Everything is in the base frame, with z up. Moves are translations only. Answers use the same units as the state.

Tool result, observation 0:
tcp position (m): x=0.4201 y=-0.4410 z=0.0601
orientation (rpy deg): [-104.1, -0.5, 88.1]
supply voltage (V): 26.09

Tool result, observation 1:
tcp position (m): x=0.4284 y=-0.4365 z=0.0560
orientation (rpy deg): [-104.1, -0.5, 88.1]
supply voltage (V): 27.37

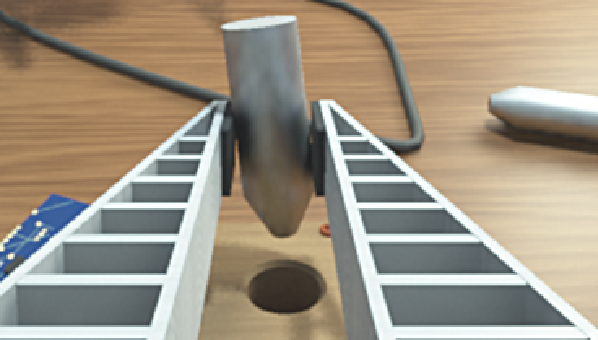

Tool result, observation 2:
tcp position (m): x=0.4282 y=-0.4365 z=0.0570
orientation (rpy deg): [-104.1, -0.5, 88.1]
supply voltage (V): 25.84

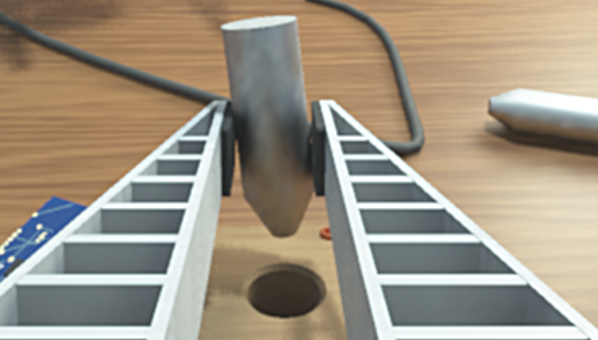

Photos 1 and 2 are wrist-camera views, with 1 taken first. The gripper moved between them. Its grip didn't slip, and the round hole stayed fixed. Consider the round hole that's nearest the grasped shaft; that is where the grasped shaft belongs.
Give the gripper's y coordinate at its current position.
-0.4365 m

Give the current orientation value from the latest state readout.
[-104.1, -0.5, 88.1]

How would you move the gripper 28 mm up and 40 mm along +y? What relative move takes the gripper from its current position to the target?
x=0.0000 y=0.0400 z=0.0280
